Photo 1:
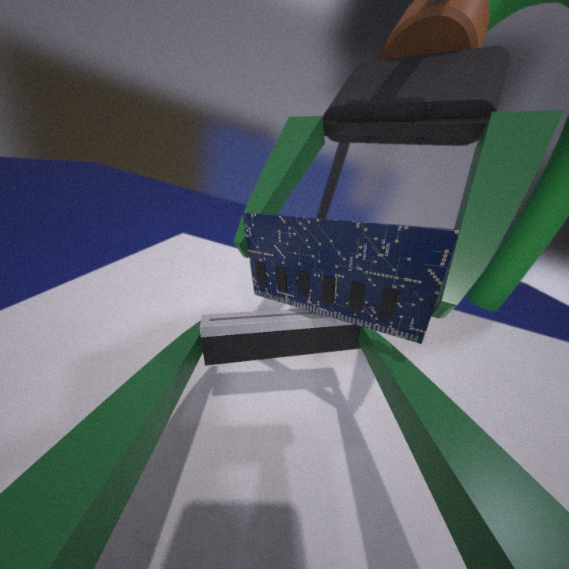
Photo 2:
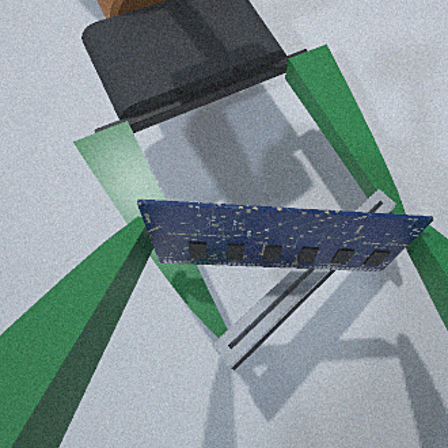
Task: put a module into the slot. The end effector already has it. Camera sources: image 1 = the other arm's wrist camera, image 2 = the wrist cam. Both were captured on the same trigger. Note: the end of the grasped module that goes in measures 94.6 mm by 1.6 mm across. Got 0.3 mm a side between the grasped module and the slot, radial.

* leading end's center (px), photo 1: (323,314)
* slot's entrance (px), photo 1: (293,314)
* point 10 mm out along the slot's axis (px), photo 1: (294,299)
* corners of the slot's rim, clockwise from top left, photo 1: (213,318), (361,308), (363,310), (212,320)
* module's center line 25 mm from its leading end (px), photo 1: (325,273)
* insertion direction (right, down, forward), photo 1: [-0.07, 0.88, 0.47]
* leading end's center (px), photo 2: (273,265)
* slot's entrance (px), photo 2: (313,267)
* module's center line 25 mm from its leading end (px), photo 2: (281,242)
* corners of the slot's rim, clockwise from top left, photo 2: (231,341), (377,202), (381,205), (234,346)
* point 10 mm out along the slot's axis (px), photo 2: (315,260)
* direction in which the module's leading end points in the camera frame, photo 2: [-0.13, 0.56, 0.82]
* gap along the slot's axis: 7 mm
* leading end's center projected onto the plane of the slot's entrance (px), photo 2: (273,269)
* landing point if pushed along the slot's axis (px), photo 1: (321,323)
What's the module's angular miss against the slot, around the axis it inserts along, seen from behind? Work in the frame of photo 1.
43 degrees clockwise
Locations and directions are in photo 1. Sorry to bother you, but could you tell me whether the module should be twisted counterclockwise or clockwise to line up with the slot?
Counterclockwise
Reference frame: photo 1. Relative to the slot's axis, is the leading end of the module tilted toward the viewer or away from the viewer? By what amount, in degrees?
away, 2°
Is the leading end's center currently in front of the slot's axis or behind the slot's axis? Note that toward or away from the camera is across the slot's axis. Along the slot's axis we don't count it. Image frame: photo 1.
in front
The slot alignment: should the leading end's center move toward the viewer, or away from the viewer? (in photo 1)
away
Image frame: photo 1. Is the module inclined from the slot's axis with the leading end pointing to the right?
yes
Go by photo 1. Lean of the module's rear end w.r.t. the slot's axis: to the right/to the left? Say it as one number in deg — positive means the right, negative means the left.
-7
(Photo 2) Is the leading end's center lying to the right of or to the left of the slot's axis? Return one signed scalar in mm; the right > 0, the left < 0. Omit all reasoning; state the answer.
-17
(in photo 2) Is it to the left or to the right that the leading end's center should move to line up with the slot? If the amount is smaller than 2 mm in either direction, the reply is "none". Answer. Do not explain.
right
